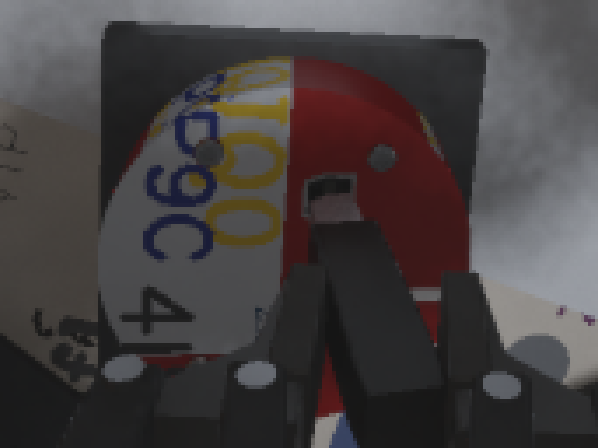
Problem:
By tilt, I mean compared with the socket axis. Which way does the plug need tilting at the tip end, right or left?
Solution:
Right
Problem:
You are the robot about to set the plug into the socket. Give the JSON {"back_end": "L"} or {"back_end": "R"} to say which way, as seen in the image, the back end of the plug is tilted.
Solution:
{"back_end": "R"}
